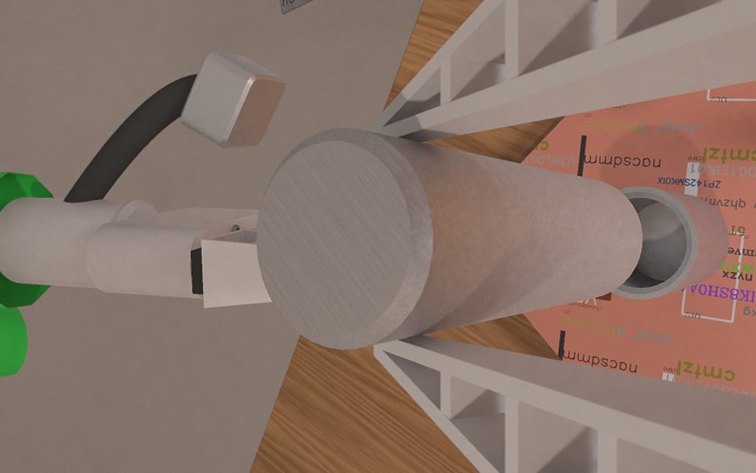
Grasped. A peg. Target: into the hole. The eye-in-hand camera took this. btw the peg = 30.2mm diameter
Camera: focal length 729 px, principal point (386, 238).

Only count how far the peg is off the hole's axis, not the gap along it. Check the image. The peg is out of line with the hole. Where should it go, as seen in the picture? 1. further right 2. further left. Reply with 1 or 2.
2
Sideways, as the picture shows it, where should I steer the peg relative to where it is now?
Further left
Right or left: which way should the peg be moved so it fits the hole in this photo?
left
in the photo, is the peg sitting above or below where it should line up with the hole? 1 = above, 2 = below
1
